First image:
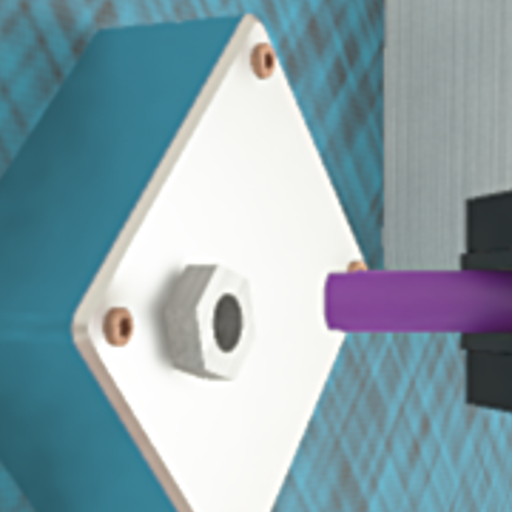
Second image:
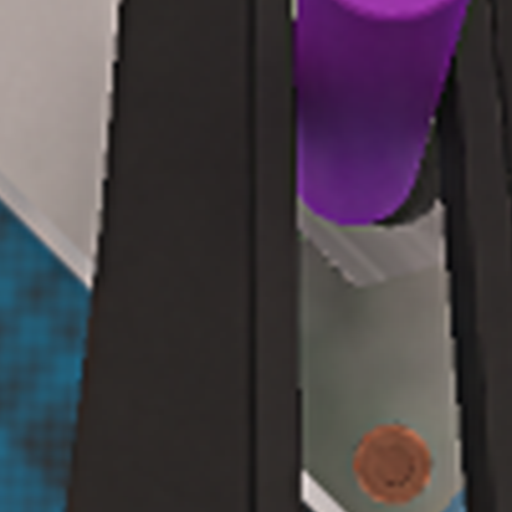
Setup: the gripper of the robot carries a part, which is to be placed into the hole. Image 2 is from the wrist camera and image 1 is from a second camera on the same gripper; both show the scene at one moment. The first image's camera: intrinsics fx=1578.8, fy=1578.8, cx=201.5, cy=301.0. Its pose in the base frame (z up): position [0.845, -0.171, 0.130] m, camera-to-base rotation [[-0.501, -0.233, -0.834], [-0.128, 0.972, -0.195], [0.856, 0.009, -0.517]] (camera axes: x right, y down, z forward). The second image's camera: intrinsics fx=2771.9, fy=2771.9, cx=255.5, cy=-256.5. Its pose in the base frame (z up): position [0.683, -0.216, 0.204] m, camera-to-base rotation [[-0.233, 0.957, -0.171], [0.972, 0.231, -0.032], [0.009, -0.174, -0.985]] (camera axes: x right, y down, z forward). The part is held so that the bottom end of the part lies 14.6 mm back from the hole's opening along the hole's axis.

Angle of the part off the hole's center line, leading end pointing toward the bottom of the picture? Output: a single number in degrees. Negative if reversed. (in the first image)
+1
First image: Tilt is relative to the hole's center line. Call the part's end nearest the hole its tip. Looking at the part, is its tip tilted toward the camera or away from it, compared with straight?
toward
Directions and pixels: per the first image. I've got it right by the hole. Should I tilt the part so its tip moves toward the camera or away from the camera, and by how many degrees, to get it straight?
Tip away from the camera, 9°
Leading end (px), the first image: (331, 301)
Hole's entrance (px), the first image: (227, 322)
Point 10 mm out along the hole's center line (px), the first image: (298, 324)
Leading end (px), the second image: (352, 160)
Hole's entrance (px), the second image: (388, 163)
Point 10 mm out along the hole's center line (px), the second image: (397, 159)
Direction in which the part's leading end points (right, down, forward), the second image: [0.00, 0.33, 0.94]
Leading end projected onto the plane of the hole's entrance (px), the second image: (342, 167)
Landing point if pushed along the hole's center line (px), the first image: (227, 300)
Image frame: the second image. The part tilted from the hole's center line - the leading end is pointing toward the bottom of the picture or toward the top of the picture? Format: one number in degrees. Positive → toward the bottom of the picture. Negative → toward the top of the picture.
+9
